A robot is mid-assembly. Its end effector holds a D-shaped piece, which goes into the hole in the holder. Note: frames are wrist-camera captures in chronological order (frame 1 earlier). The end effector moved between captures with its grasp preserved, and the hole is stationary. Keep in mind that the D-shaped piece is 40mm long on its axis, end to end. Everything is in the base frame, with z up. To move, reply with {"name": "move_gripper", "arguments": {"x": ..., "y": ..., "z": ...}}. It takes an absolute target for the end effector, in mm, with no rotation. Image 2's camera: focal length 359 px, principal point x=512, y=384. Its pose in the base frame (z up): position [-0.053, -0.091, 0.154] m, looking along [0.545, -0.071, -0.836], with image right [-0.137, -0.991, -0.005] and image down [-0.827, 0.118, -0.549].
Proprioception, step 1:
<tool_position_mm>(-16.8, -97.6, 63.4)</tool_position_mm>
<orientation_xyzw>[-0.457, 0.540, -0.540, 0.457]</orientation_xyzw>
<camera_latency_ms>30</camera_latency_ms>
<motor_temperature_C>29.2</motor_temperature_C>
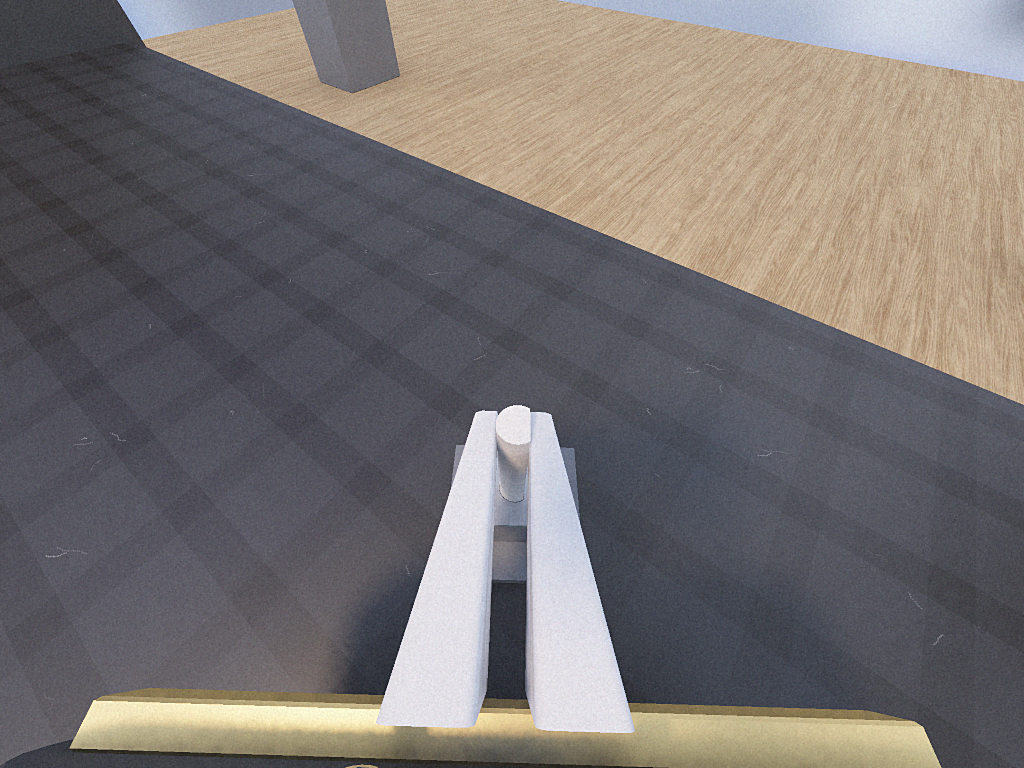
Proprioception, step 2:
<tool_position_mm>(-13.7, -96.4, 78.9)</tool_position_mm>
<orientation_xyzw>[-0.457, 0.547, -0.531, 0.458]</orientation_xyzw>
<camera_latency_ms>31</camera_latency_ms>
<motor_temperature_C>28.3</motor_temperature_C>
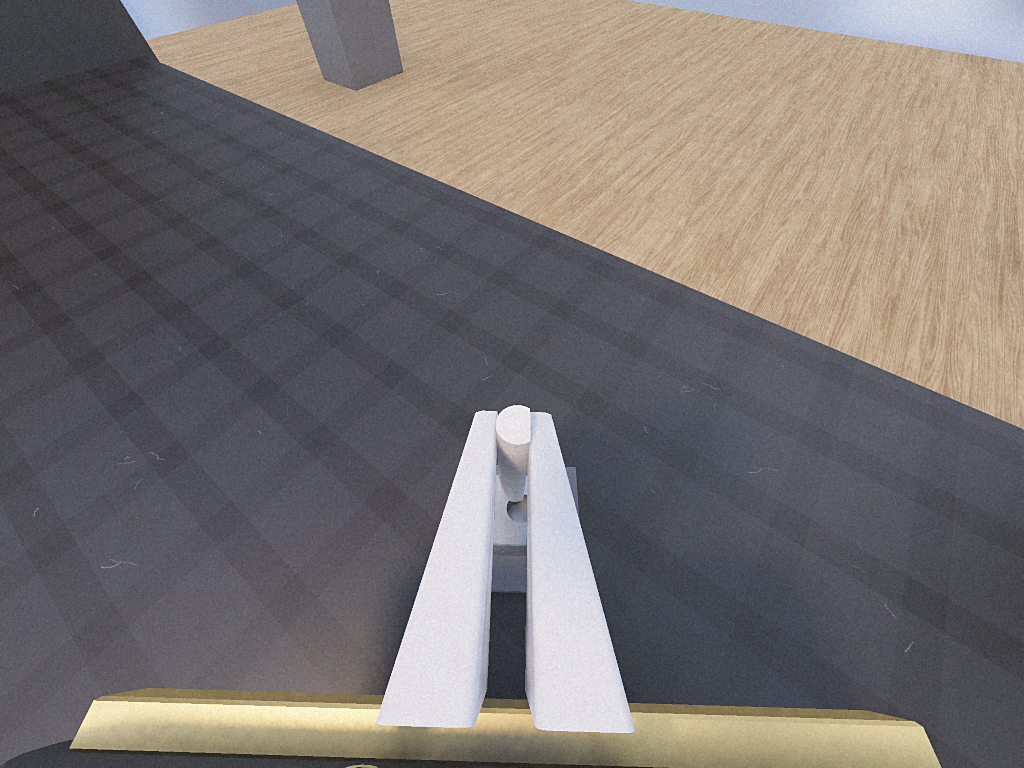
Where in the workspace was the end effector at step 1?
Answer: (-16.8, -97.6, 63.4)
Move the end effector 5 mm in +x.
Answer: {"name": "move_gripper", "arguments": {"x": -8.7, "y": -96.4, "z": 78.9}}
